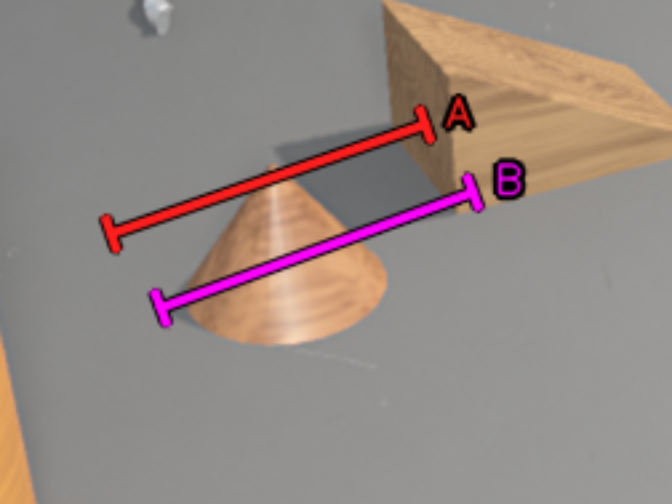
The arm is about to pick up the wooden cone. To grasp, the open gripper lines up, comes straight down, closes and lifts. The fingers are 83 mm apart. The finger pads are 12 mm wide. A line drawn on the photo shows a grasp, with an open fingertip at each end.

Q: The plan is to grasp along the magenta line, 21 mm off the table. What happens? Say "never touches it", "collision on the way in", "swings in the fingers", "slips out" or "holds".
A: never touches it
